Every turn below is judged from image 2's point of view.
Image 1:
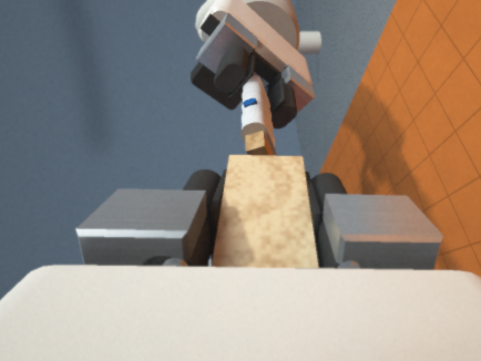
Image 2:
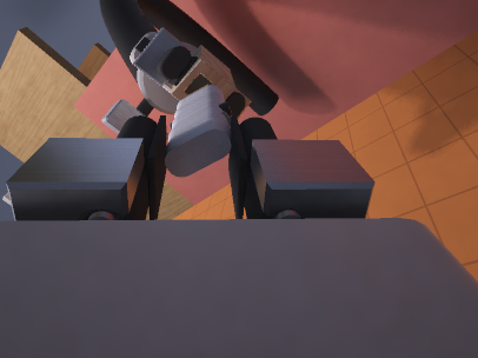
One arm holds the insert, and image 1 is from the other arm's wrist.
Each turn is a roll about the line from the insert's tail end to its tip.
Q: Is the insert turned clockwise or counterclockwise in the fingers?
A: counterclockwise
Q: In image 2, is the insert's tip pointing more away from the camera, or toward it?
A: away
